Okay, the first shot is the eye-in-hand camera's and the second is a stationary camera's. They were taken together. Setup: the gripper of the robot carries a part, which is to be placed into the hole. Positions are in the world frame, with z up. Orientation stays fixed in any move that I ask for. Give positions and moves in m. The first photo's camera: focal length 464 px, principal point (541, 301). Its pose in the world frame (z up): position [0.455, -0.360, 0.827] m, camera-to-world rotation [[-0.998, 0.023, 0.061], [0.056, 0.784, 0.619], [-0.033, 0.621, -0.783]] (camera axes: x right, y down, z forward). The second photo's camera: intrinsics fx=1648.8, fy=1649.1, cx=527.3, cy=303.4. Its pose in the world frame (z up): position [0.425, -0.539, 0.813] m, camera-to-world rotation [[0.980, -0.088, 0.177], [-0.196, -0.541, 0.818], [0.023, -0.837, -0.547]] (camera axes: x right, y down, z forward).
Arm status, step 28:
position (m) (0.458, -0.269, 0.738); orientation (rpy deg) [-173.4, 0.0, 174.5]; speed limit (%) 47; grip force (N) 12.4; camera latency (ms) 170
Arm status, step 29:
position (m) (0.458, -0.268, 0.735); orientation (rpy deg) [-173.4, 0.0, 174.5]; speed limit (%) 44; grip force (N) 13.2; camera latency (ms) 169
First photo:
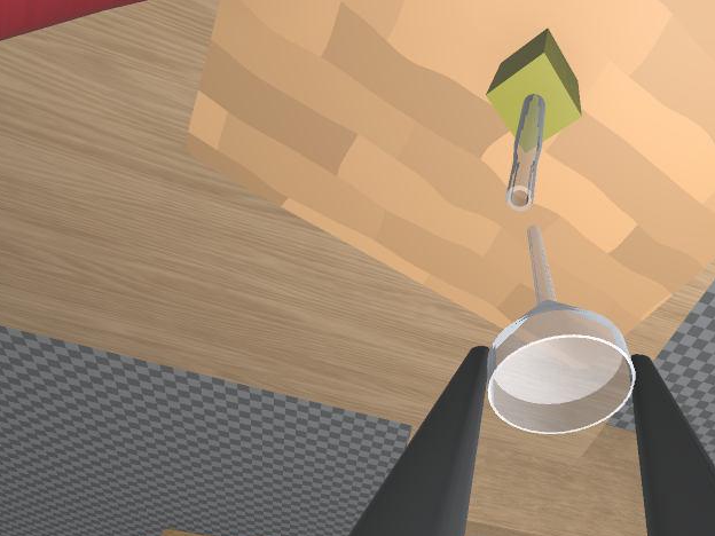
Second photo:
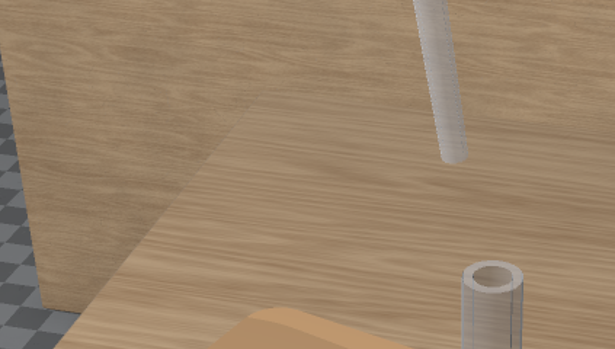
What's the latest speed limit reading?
44%

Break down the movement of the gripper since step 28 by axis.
(0.000, 0.001, -0.003)

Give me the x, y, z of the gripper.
(0.458, -0.268, 0.735)

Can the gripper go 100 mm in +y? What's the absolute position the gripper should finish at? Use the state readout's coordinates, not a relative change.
(0.458, -0.168, 0.735)
